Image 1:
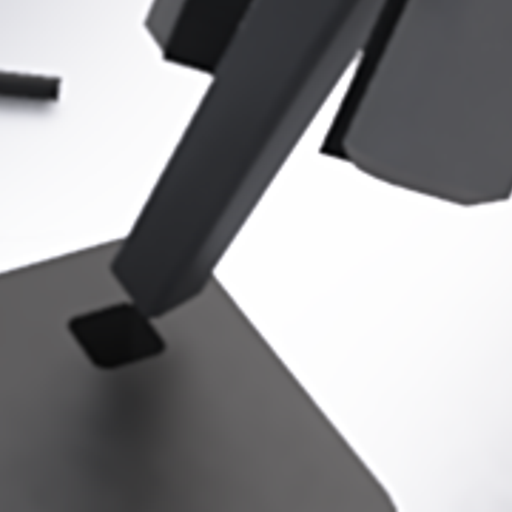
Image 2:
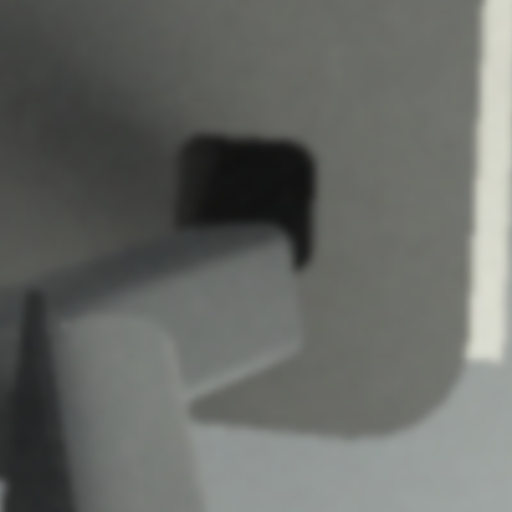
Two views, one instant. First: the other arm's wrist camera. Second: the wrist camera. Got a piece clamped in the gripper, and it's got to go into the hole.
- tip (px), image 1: (156, 276)
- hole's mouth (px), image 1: (116, 335)
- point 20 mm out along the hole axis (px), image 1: (133, 208)
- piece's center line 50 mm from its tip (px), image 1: (301, 36)
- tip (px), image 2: (235, 292)
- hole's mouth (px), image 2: (245, 203)
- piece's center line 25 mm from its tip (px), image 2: (48, 361)
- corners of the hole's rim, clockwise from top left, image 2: (177, 130), (318, 141), (313, 277), (173, 265)
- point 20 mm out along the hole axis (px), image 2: (218, 266)
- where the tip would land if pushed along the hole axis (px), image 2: (245, 266)
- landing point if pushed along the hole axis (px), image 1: (149, 324)
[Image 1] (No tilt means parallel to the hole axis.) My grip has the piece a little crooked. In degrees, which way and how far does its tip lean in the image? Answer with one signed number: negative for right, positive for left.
11.2°
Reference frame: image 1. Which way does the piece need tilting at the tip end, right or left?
Right
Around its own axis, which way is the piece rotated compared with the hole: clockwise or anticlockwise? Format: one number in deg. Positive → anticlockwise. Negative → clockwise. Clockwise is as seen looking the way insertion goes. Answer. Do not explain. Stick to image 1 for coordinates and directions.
12.1
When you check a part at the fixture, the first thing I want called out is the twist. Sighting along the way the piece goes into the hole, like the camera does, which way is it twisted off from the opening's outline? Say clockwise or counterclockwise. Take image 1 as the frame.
counterclockwise
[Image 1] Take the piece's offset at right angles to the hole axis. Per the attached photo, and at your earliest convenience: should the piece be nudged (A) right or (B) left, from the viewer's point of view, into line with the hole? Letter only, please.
B
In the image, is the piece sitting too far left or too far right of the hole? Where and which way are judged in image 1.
Right
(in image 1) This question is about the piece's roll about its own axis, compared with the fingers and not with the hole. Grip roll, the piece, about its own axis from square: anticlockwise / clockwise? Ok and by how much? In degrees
anticlockwise, 11.6°
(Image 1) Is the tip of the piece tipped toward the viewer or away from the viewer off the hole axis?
away
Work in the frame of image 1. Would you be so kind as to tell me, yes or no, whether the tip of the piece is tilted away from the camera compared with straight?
Yes
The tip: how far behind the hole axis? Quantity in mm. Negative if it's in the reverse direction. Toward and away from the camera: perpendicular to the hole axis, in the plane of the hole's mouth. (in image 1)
2.7
